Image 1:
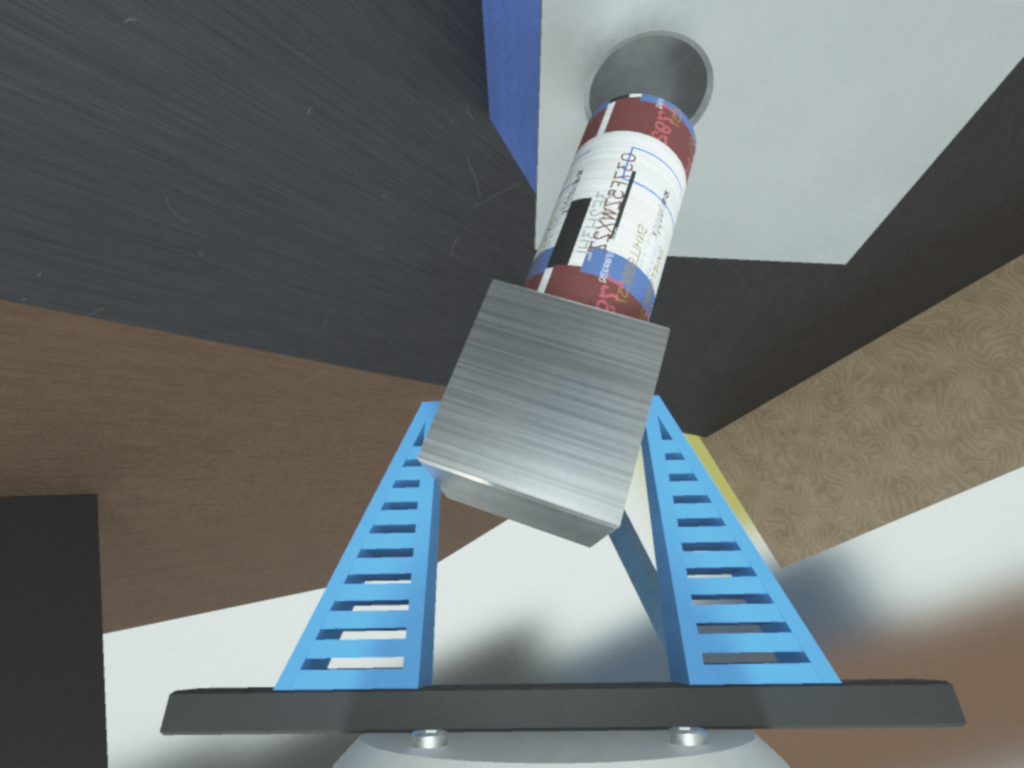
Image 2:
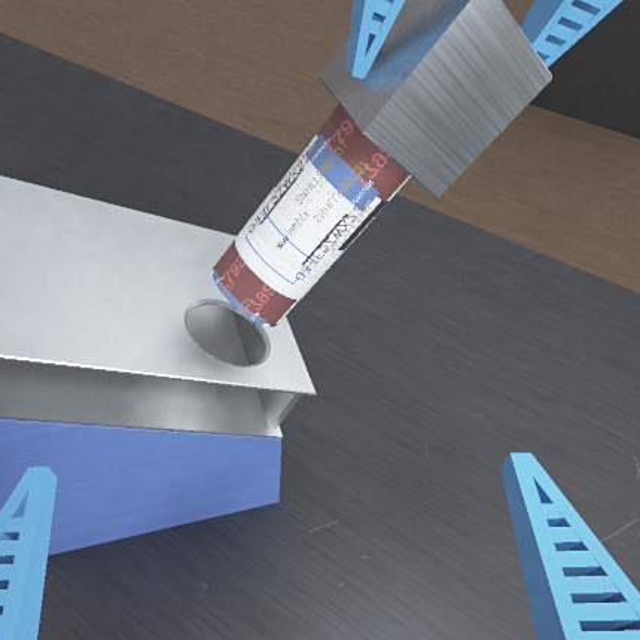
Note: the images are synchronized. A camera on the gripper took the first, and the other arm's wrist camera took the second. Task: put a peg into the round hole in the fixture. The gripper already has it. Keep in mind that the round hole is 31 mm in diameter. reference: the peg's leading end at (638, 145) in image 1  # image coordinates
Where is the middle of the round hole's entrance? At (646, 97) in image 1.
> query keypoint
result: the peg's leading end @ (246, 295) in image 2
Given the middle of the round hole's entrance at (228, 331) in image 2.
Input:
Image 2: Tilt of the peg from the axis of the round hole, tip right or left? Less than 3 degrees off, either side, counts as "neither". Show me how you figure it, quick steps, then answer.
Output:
Tip at (246, 295)
50 mm back along its center line: (347, 174)
If it were straight, that would be at (320, 163)
The difference has a component of 30.2 px right
At about 3.42 px/mm, that's 30.2 / 3.42 = 8.8 mm
Its rear end leans asin(8.8 / 50) = 10° that way, so its tip points left
Answer: Left
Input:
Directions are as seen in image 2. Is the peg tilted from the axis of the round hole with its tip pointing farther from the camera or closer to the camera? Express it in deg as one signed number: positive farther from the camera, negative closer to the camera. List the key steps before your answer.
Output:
If it were straight, the peg would be seen about 58° from end-on
It's seen about 69° from end-on
Its rear end leans 69 - 58 = 11° farther from the camera, so its tip points closer to the camera
Answer: -11
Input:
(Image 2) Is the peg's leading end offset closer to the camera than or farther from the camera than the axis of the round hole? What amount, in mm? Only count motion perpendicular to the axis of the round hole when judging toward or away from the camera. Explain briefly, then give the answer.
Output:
Image 2: tip at (246, 295), round hole at (228, 331)
Image 1: tip at (638, 145), round hole at (646, 97)
Let g be the gap along the axis, d the offset away from image 2's camera, and s the offset to the right in image 2
s ≈ -0.7 mm
In image 2 it looks 13.9 mm out along the axis: 0.81 g + 0.59 d = 13.9
In image 1 it looks -2.9 mm across the axis (right is positive): -0.73 d - 0.68 s = -2.9
Solving: g = 13.8 mm, d = 4.6 mm
Answer: Farther, 4.6 mm
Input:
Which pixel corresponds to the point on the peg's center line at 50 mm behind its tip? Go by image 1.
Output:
(587, 298)
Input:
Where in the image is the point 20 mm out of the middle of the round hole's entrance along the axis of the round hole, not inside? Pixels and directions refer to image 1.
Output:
(649, 148)
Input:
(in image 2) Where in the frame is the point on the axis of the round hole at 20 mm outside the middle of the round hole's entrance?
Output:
(252, 289)
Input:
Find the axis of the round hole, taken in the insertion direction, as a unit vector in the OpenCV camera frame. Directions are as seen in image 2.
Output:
[-0.42, 0.58, 0.70]
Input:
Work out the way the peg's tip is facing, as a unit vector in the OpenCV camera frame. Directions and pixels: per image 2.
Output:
[-0.61, 0.60, 0.53]
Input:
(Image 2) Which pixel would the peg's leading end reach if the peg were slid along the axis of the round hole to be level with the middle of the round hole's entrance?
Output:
(230, 324)
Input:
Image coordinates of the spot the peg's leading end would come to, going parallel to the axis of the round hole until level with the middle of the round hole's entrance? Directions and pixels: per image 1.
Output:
(636, 111)
